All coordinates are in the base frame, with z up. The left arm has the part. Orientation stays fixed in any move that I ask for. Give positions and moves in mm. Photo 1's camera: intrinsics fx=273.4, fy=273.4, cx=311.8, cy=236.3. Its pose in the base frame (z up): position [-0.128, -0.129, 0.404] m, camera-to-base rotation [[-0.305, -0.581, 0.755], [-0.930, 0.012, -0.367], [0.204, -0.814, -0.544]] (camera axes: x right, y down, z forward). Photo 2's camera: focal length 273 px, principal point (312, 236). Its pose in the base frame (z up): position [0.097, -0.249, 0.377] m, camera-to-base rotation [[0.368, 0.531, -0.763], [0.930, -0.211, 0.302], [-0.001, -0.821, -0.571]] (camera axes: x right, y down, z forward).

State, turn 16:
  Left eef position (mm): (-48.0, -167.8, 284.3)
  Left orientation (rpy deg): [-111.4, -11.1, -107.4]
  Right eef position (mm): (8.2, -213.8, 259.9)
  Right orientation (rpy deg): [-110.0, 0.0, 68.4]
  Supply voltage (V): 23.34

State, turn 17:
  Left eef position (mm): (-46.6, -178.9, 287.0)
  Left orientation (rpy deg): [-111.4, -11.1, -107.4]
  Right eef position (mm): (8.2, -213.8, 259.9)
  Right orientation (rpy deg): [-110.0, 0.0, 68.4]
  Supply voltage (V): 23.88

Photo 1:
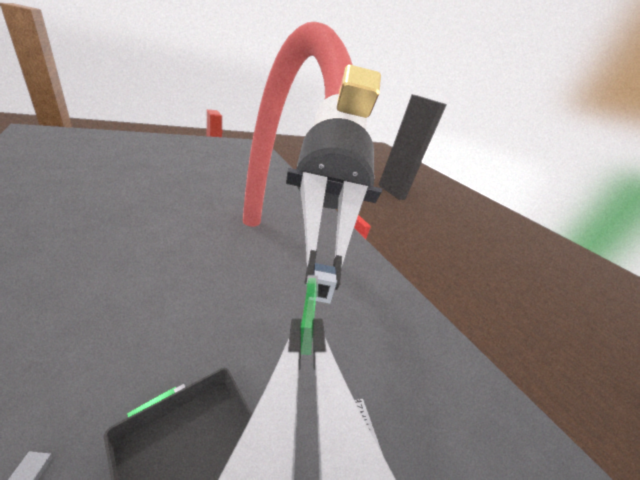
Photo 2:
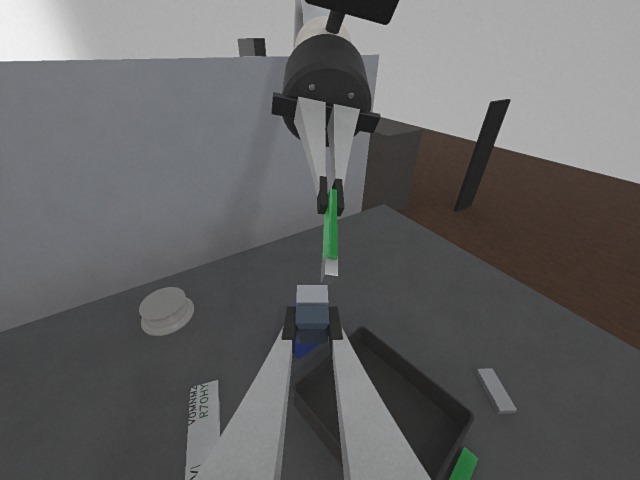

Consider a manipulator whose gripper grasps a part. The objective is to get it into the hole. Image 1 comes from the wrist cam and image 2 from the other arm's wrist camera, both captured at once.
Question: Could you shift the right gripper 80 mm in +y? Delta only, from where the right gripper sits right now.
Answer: (0.0, 80.0, 0.0)
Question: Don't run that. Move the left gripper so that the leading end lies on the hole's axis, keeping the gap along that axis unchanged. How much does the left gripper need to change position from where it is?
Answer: (-4.7, -8.0, -8.9)
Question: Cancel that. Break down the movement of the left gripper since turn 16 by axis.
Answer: (1.4, -11.1, 2.7)
